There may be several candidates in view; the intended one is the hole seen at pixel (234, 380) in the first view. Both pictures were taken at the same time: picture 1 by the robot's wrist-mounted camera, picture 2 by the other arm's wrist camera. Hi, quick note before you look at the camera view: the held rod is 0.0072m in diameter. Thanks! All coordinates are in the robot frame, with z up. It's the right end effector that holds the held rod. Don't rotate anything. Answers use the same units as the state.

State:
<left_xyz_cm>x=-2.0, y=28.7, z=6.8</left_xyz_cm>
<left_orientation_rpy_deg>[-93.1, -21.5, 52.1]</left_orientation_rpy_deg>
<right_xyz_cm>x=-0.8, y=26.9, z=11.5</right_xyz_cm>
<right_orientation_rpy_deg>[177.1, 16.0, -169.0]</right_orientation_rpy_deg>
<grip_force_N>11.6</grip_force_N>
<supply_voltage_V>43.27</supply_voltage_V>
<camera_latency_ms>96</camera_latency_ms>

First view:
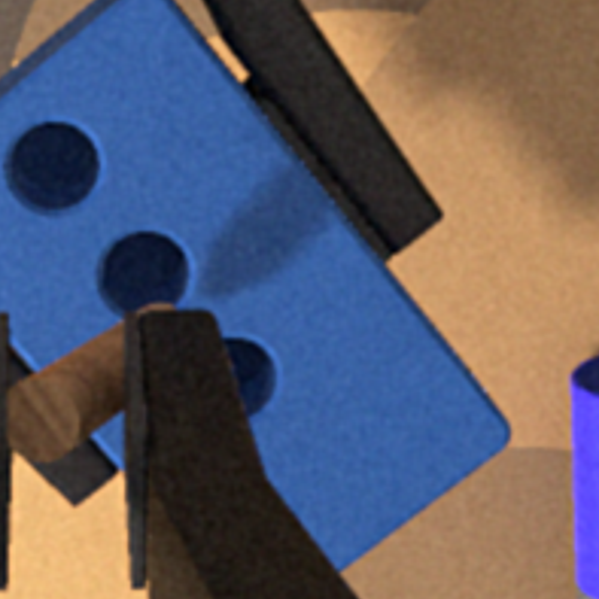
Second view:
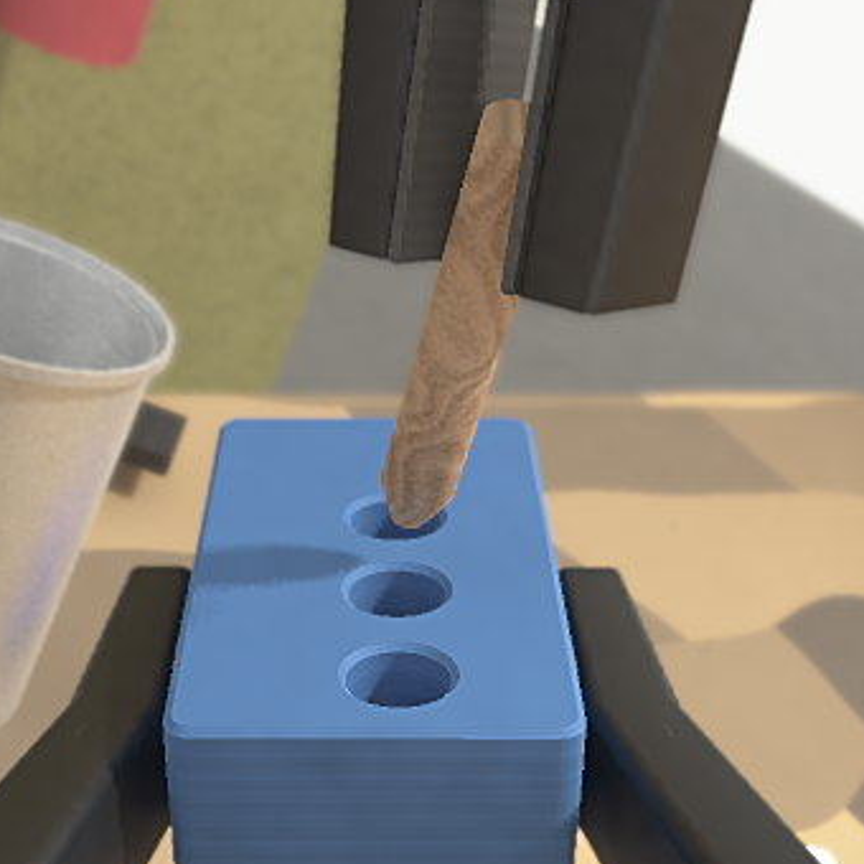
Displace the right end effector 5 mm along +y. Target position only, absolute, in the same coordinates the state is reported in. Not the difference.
x=-0.8, y=27.4, z=11.5
